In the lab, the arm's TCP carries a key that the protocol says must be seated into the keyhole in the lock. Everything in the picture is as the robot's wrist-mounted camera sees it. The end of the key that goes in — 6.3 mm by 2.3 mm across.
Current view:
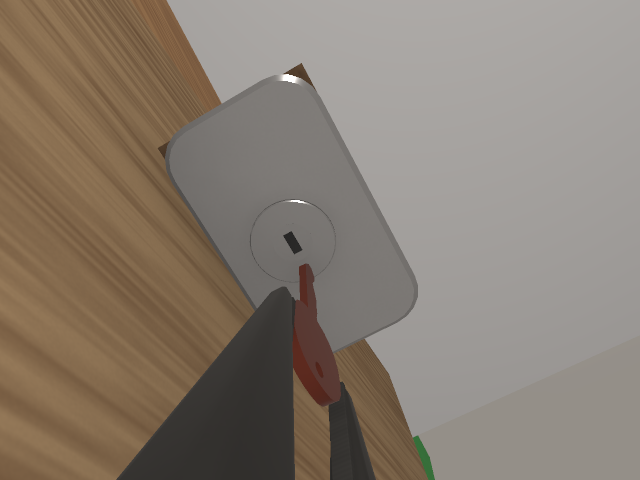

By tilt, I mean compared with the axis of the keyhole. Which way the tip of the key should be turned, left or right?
It should be turned to the right.
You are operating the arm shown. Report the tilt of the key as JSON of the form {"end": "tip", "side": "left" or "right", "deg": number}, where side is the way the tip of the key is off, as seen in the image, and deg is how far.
{"end": "tip", "side": "left", "deg": 3}
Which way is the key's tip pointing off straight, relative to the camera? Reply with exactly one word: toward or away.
toward
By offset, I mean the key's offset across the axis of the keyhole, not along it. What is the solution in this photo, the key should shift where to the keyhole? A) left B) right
A
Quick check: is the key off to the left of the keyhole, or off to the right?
It's off to the right.
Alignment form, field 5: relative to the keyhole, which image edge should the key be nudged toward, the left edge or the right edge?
Left edge
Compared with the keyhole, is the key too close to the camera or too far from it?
Too far
